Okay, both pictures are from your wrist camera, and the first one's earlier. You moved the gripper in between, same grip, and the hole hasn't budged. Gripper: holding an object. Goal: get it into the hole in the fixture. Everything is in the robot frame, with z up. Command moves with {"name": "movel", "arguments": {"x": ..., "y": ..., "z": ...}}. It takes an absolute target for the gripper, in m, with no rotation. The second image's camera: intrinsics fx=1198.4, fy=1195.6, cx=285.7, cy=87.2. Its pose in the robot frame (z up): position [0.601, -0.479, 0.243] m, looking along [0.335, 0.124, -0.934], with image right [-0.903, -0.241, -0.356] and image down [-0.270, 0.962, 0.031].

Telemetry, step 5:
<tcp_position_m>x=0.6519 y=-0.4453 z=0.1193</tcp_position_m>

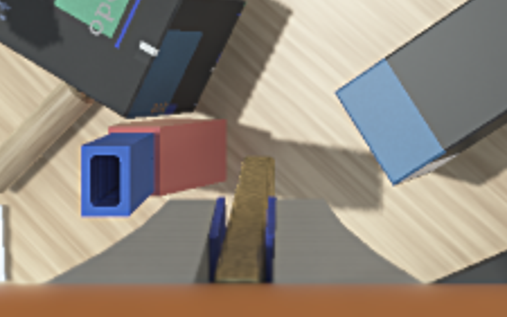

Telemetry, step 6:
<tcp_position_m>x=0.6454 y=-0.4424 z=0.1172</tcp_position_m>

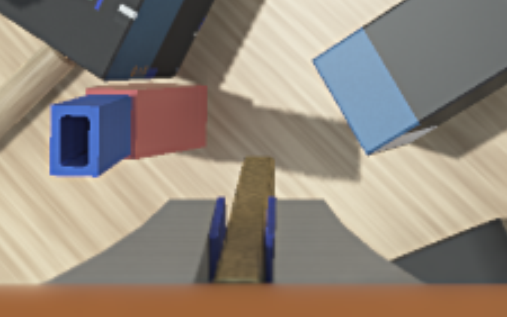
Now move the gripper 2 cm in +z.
{"name": "movel", "arguments": {"x": 0.6454, "y": -0.4424, "z": 0.1372}}
